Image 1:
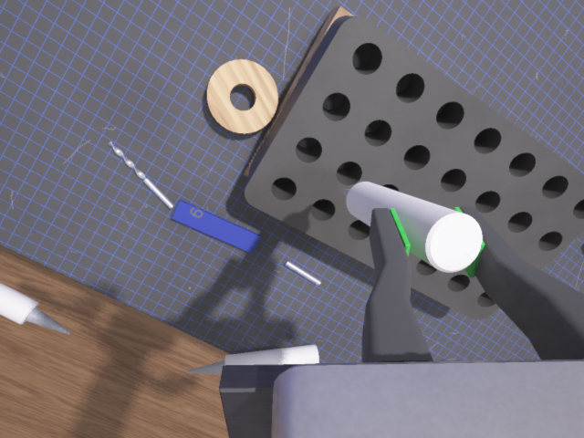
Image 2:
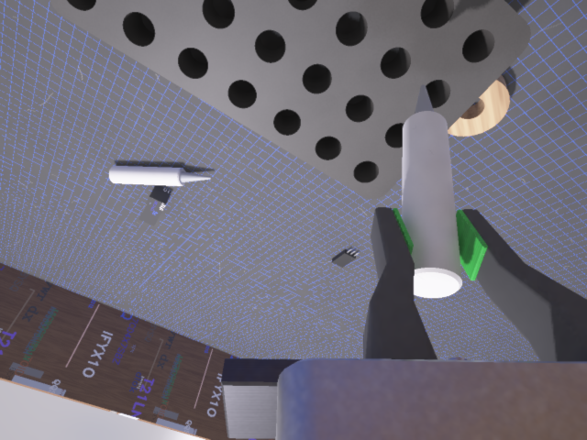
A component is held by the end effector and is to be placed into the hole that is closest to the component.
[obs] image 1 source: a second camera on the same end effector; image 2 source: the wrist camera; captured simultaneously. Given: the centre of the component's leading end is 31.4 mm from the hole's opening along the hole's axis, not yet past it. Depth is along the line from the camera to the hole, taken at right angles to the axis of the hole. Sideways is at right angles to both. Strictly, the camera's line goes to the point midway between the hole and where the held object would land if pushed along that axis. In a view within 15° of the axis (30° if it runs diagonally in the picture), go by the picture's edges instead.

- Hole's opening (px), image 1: [349, 173]
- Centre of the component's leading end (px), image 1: [344, 191]
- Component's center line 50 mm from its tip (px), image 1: [378, 207]
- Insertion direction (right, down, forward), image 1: [-0.01, -0.48, 0.88]
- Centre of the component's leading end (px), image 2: [422, 86]
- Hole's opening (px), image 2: [395, 63]
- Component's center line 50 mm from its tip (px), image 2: [425, 157]
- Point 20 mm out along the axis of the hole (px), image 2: [403, 74]
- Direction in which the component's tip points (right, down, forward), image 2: [0.18, -0.78, 0.60]
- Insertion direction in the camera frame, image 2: [0.01, -0.60, 0.80]
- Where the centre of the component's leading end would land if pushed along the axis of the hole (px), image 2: [407, 68]
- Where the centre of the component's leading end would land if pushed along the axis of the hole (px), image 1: [338, 170]
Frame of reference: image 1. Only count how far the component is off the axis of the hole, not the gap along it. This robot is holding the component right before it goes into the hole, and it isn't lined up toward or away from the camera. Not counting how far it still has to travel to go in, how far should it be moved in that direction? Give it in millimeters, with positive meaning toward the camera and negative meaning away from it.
-5 mm
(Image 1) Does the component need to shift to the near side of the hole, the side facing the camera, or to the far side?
far
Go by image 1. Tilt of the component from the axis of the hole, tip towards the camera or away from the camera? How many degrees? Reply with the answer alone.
Away, 12°
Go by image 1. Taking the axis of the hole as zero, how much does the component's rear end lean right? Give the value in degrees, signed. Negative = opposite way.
+14
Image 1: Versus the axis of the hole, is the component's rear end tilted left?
No
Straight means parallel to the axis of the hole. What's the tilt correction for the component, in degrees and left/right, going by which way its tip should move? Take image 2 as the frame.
10° left
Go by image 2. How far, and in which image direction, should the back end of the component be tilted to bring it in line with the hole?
10° to the right
